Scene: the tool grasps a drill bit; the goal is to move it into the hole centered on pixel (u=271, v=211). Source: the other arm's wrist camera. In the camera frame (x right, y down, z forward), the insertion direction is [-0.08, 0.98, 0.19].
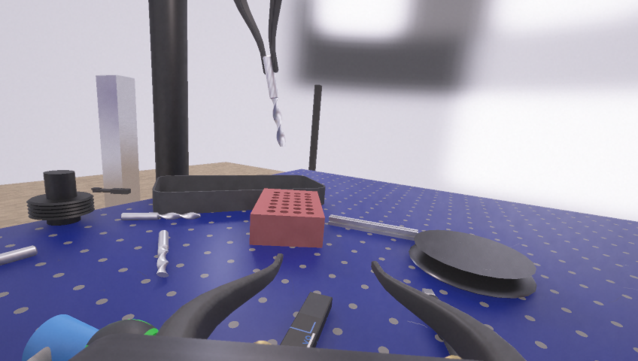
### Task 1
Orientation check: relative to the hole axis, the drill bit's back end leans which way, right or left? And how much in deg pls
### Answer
12 deg left

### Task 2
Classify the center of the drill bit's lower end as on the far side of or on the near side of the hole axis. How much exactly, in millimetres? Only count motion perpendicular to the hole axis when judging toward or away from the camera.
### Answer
Hard to tell from this view: somewhere between 12.0 mm to the near side and 2.0 mm to the far side. A closer look or another angle would help.
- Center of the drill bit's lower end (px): (282, 146)
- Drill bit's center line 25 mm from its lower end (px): (277, 119)
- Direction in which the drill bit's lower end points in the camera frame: [0.13, 0.96, 0.23]
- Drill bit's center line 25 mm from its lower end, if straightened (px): (283, 118)
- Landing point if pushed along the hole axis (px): (278, 212)
